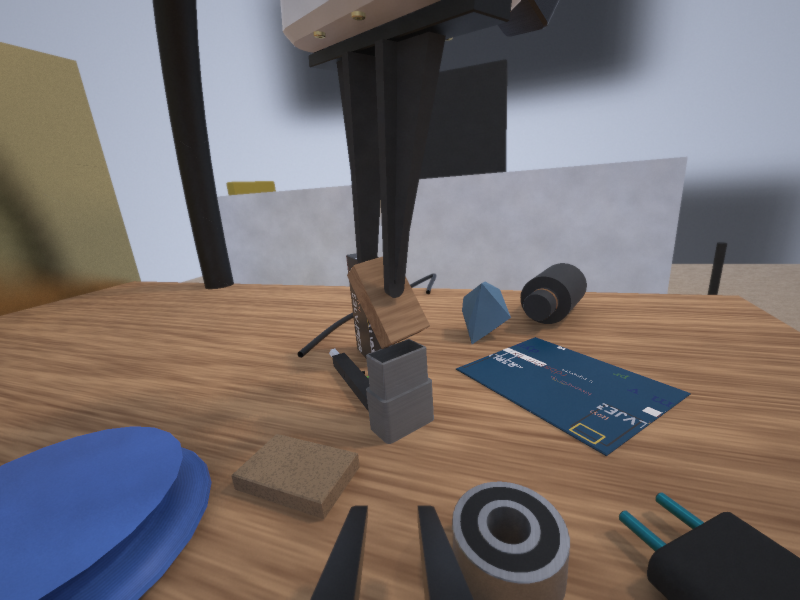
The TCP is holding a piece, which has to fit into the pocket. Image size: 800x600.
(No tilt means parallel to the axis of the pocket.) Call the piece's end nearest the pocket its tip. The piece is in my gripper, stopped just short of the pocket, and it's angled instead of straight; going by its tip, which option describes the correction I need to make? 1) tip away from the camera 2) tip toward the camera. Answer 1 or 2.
1

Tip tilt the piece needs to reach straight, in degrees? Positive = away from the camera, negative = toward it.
+26°

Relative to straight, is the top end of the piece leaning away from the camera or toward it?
It leans 26 degrees away from the camera.

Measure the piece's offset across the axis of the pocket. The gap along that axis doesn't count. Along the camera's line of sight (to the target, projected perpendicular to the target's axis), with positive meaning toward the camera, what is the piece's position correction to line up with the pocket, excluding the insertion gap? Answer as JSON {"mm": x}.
{"mm": 2.7}

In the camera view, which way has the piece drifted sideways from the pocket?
To the right

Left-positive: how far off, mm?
-5.9 mm

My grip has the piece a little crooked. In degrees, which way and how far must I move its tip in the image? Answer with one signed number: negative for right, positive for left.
21°
